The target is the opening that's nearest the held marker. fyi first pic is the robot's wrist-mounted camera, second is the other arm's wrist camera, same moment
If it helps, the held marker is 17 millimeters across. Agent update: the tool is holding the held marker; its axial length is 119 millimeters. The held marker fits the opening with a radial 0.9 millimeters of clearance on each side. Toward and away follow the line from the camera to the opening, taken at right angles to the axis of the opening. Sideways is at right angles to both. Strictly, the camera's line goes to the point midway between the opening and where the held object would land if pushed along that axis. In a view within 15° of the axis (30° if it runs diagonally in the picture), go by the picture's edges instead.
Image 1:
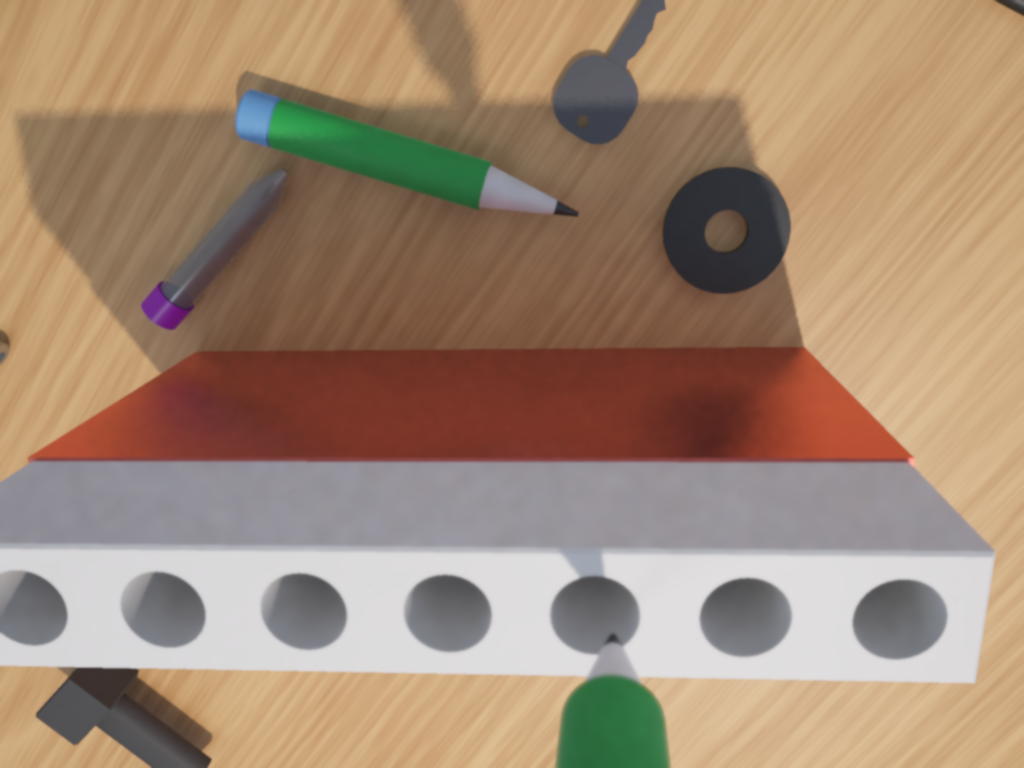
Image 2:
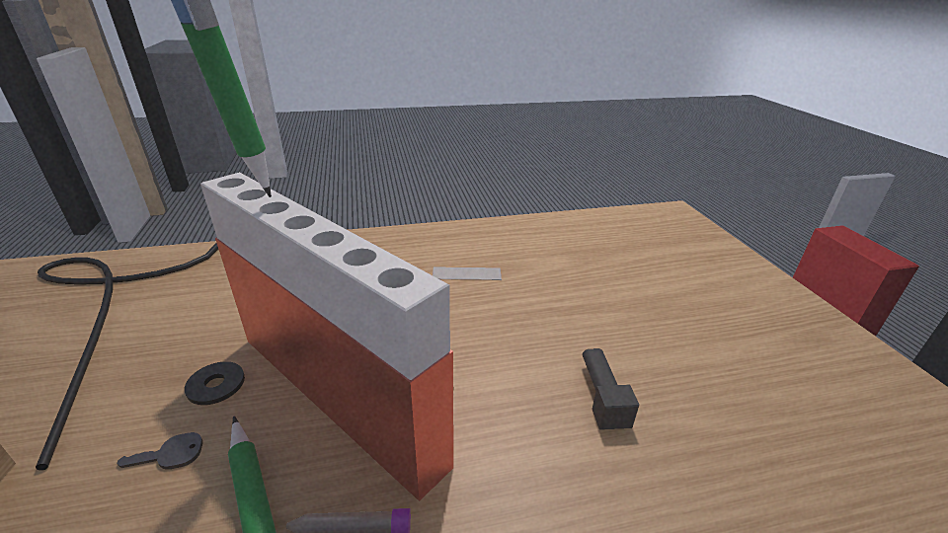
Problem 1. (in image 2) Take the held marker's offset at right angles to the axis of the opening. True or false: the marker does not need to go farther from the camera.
True
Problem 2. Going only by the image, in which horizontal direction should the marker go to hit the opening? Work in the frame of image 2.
Rightward
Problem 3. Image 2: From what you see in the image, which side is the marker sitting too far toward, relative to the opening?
The left
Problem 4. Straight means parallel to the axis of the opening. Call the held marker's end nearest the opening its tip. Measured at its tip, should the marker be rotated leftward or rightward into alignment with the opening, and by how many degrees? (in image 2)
Leftward, 8°
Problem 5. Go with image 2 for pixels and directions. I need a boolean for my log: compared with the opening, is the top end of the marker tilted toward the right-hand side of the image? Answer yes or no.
no
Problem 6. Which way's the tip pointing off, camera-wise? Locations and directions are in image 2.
Away from the camera.
